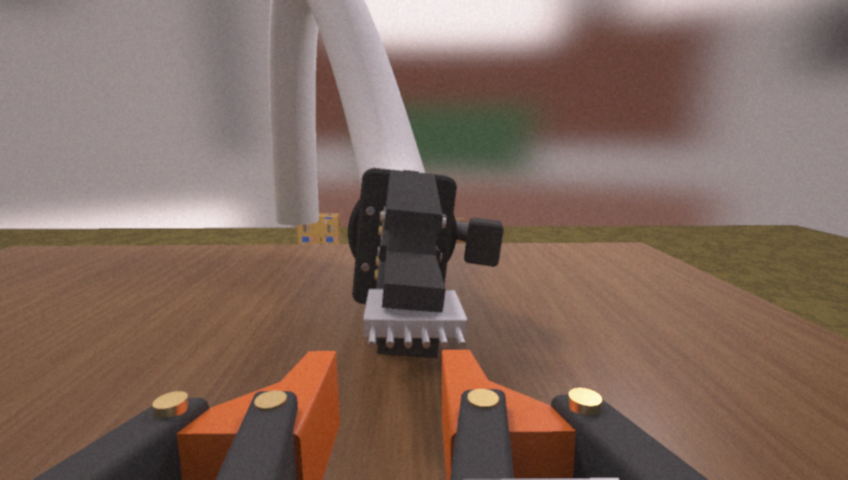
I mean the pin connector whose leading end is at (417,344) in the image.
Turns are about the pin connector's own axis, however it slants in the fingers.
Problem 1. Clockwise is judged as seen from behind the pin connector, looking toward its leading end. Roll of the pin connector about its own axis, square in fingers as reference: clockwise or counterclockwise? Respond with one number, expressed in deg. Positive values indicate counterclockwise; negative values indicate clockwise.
-4
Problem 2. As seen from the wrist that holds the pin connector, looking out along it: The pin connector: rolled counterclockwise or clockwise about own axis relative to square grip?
clockwise
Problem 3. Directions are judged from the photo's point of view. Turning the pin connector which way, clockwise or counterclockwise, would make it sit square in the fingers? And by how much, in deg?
clockwise, 4°
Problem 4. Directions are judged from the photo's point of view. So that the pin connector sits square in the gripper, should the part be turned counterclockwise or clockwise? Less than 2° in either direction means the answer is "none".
clockwise
